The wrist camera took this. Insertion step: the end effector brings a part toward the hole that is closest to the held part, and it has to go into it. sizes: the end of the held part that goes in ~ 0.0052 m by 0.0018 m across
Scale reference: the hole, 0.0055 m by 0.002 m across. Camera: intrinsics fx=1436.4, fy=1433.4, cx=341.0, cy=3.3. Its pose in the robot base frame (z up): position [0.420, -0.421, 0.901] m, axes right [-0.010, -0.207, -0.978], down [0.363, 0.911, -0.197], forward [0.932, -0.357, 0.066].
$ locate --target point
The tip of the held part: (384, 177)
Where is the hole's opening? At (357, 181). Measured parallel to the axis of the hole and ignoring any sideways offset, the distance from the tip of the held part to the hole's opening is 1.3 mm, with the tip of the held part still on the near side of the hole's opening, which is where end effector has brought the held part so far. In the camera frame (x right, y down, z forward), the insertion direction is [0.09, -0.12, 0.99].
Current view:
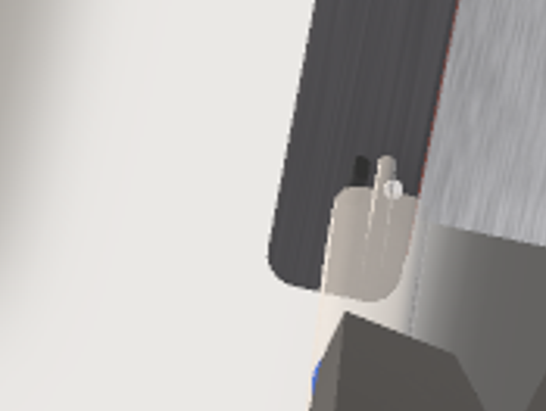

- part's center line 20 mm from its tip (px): (370, 282)
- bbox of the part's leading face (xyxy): [373, 154, 396, 199]
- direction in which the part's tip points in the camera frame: [0.09, -0.36, 0.93]
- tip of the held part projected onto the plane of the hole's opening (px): (385, 174)

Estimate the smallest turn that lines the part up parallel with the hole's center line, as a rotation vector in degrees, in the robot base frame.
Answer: [1, 2, 14]

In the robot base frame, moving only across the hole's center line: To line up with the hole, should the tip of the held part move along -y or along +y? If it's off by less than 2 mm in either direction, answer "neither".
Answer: neither

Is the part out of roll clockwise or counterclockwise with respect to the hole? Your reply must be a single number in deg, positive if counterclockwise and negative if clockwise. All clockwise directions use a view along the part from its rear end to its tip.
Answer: 1

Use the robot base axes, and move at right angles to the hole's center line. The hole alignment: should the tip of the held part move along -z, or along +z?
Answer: +z

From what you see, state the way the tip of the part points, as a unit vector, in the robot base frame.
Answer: [0.73, -0.68, 0.04]

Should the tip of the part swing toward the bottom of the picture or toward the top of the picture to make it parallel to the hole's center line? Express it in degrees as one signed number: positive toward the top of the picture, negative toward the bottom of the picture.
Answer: -15

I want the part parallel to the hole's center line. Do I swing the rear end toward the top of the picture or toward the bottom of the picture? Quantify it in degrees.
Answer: up, 15°
